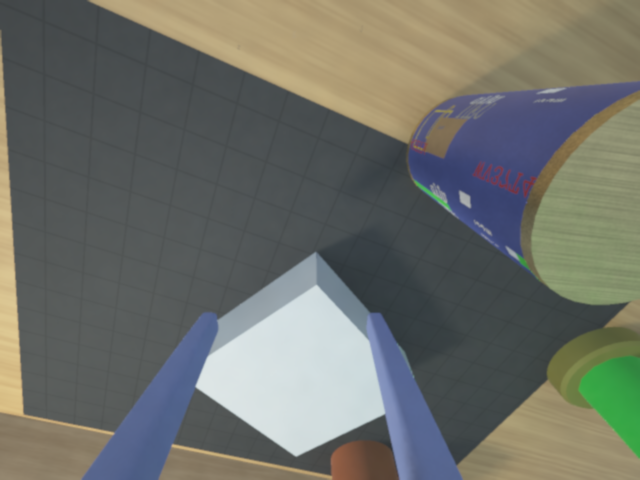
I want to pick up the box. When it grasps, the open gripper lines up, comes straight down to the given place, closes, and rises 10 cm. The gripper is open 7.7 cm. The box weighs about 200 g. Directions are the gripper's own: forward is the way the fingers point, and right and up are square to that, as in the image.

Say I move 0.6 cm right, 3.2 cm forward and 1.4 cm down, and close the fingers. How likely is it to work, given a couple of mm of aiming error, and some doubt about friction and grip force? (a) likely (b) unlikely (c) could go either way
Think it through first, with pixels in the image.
Open fingertips: (246, 303) and (366, 303)
Their height above the table: 4.9 cm
Way in: clear.
Between the pads: nothing. They close 0.4 cm short of it.
Answer: b
